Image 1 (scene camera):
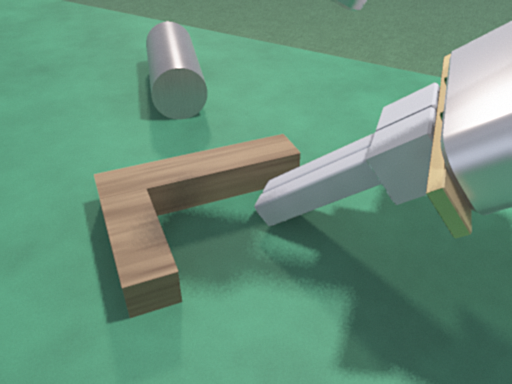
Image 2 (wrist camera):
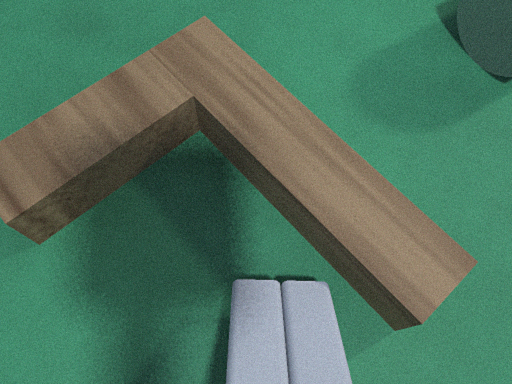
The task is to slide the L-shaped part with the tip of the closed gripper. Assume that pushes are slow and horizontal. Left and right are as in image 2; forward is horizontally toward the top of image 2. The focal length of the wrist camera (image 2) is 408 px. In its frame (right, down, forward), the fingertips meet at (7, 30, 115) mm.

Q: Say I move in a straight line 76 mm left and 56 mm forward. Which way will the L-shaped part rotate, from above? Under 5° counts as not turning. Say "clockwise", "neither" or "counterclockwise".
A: clockwise

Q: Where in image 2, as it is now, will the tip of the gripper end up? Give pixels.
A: (46, 126)

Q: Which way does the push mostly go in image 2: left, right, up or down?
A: left

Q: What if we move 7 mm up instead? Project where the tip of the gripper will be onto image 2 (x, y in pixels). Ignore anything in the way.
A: (281, 295)

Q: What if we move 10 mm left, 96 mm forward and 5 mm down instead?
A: (247, 46)

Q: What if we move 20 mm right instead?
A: (351, 299)
